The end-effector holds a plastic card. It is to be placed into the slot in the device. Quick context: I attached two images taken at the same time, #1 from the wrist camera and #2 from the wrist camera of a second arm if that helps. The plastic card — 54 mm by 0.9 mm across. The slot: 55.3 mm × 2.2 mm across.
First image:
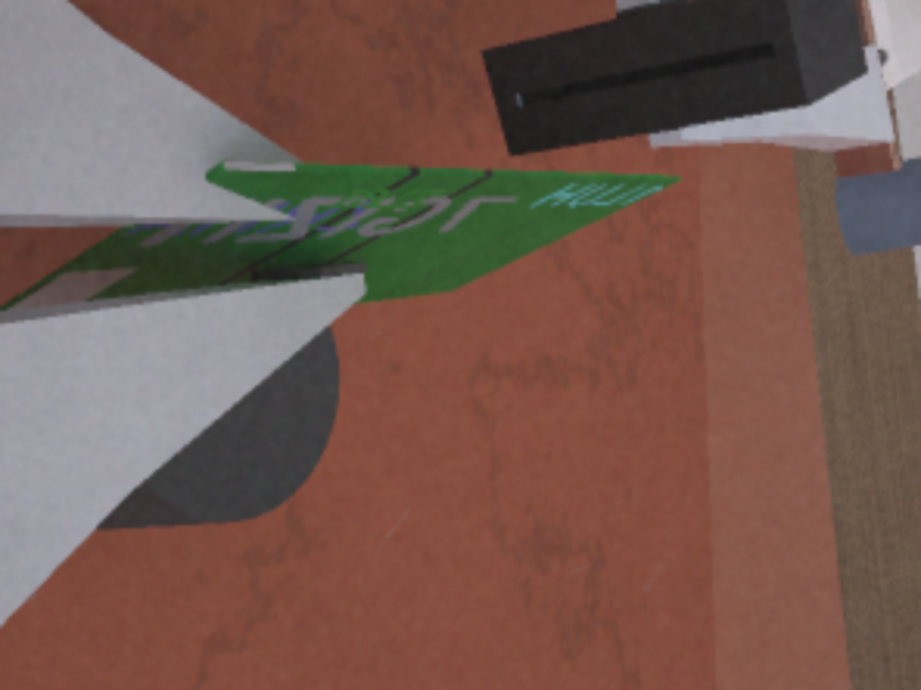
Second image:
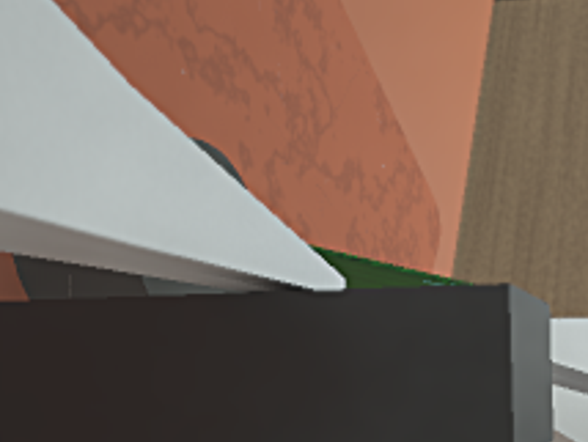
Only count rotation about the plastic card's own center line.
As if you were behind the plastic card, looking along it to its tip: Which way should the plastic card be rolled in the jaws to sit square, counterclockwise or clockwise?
Clockwise
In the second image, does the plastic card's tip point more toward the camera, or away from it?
Toward
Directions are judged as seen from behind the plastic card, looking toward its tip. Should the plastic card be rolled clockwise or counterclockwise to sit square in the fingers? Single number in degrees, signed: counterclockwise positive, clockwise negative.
-19
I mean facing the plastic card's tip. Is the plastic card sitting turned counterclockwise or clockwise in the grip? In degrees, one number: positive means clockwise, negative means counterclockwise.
+19
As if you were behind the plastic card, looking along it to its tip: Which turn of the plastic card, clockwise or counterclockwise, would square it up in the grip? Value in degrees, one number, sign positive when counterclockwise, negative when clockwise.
-19
